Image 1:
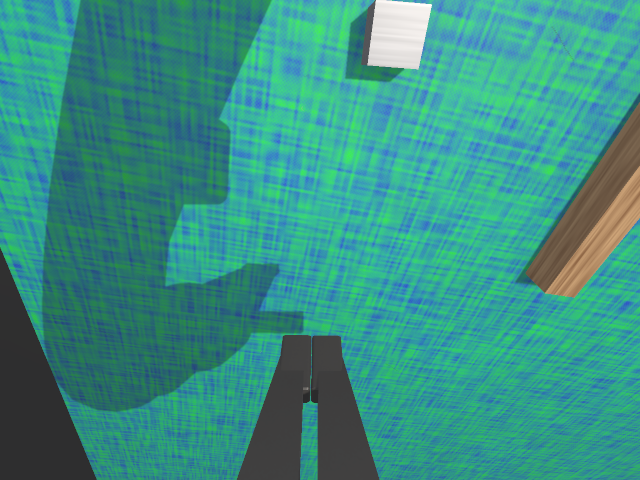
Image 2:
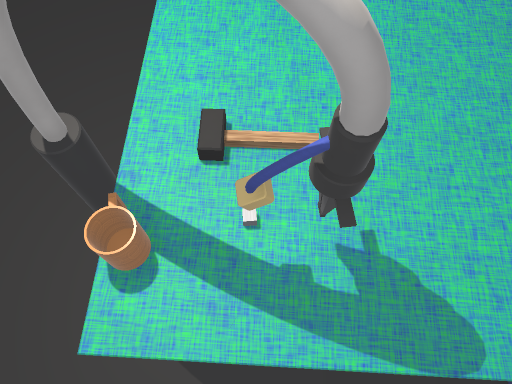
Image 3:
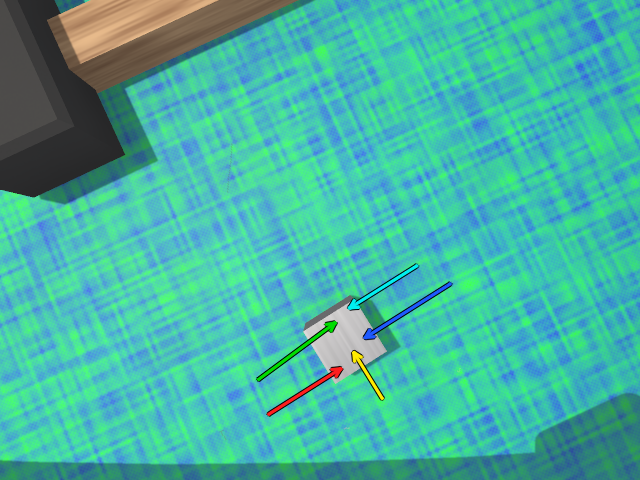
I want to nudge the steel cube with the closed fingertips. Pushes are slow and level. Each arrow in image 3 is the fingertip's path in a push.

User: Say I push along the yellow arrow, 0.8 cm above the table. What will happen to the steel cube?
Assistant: It slides along with almost no turn.

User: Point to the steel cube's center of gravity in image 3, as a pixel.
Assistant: (343, 336)
